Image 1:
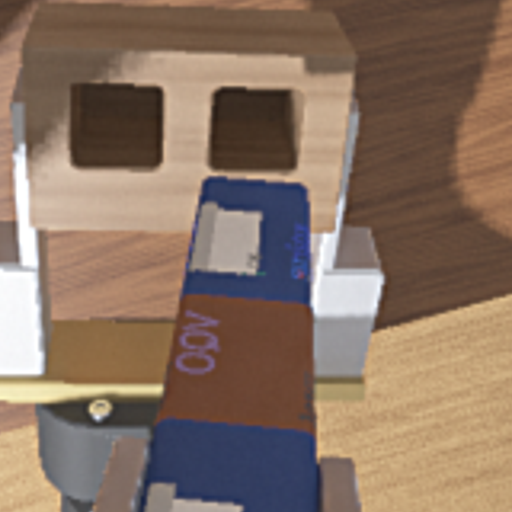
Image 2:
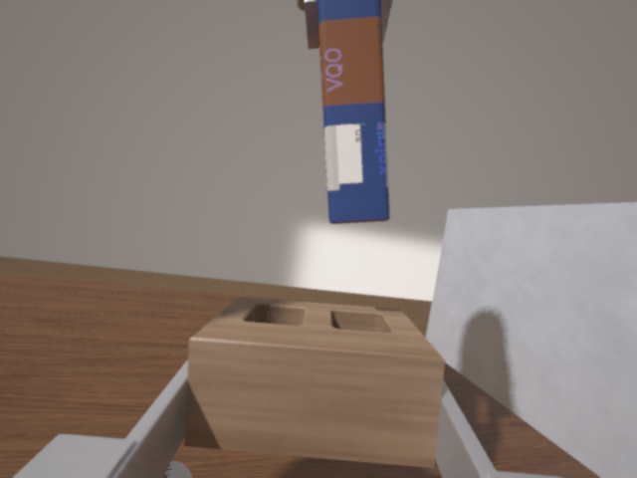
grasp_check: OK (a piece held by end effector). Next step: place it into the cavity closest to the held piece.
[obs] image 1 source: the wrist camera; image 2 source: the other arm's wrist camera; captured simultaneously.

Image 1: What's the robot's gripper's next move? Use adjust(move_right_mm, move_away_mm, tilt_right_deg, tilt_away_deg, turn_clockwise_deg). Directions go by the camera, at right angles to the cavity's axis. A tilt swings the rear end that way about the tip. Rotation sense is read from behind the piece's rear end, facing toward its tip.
adjust(3.7, -1.1, 7, 1, 0)

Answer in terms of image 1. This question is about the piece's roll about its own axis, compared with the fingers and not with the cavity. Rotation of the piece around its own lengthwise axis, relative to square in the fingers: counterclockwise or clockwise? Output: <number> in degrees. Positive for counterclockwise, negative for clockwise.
0
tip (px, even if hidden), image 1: (252, 223)
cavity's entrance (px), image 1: (256, 131)
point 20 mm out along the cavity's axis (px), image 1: (267, 182)
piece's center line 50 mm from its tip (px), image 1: (233, 466)
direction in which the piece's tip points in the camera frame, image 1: [0.07, -0.43, 0.90]
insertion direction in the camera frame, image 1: [-0.06, -0.42, 0.90]
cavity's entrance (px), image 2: (359, 319)
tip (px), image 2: (357, 222)
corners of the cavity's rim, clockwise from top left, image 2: (331, 309), (381, 313), (393, 332), (332, 327)
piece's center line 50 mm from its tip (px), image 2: (348, 48)
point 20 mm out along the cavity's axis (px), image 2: (364, 256)
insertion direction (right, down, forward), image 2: [-0.07, 1.00, 0.06]
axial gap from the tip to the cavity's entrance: 30.1 mm
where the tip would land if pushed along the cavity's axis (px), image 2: (349, 321)
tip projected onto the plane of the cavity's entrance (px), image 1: (238, 140)

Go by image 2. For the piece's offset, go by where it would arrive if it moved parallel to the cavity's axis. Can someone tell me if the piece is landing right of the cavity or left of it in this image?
It's landing left of it.
